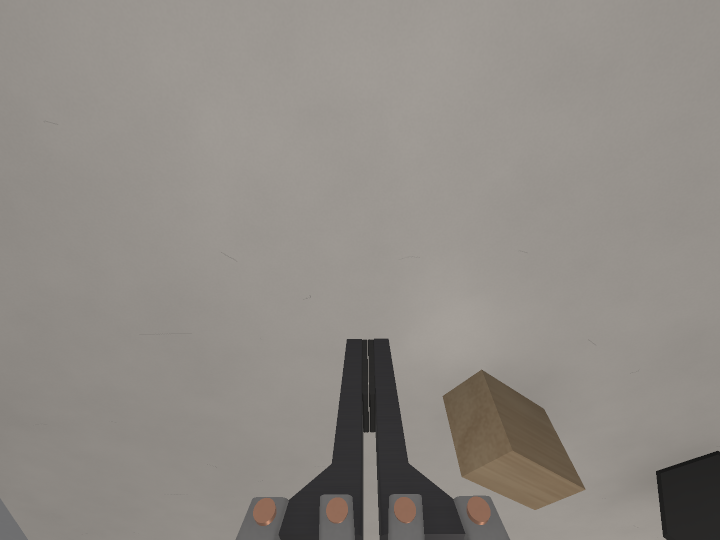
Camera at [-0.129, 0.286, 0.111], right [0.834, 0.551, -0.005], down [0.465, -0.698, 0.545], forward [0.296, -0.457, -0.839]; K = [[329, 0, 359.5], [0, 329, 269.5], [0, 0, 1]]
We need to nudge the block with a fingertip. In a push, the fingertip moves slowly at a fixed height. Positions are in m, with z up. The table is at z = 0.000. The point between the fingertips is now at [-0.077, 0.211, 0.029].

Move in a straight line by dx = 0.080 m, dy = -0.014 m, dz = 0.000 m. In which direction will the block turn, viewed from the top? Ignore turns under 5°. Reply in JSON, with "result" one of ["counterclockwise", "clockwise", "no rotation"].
{"result": "no rotation"}
